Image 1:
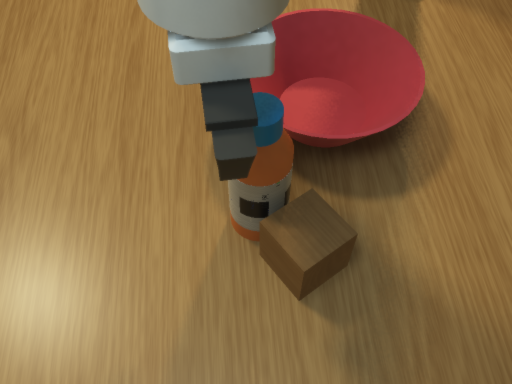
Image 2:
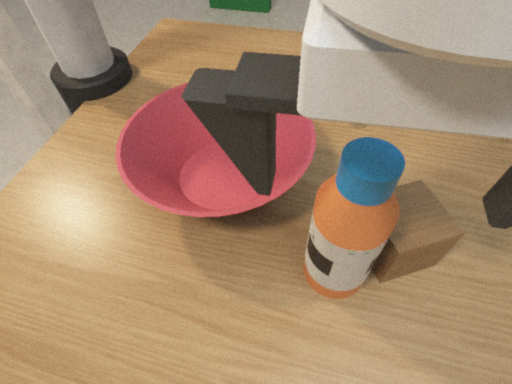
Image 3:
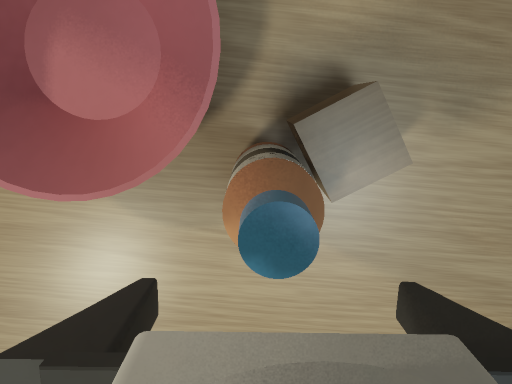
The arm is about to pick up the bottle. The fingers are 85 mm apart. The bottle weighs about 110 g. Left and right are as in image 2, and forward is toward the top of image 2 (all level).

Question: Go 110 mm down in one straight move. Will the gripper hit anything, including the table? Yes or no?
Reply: Yes
